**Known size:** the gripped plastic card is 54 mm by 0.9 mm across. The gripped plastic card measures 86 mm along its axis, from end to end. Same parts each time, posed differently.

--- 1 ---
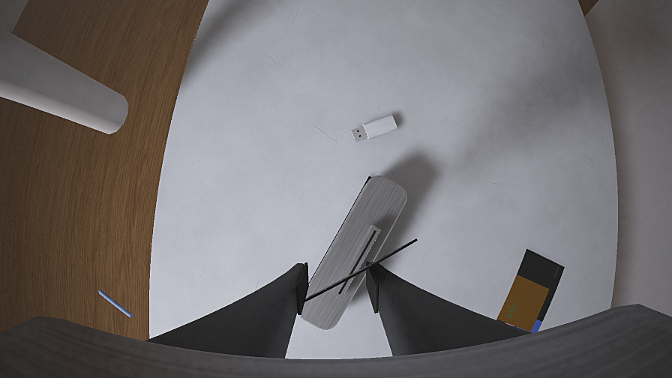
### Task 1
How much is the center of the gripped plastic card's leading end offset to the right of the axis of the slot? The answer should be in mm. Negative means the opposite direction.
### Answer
-6.4

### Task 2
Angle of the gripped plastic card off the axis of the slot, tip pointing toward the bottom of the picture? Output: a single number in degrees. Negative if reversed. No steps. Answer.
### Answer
11

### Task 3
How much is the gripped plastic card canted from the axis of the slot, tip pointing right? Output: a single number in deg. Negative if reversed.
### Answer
1
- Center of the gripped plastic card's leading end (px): (350, 275)
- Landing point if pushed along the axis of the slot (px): (348, 267)

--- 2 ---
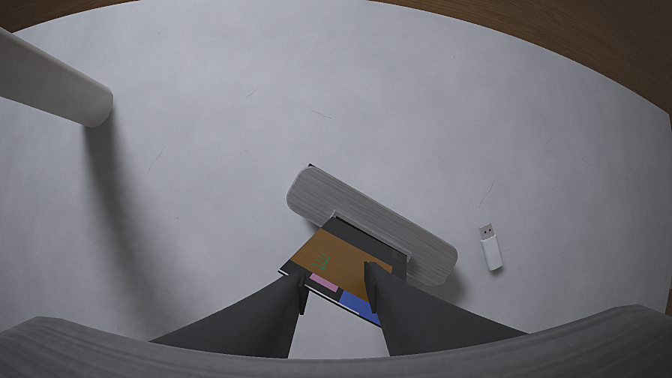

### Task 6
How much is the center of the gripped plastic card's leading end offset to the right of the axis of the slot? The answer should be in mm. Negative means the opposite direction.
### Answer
-2.7

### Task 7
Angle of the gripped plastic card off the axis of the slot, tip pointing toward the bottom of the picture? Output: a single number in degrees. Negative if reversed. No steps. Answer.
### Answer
-8

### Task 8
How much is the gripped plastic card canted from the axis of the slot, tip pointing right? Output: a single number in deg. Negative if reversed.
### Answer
13
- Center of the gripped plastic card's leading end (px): (369, 237)
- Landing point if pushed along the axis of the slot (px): (368, 235)
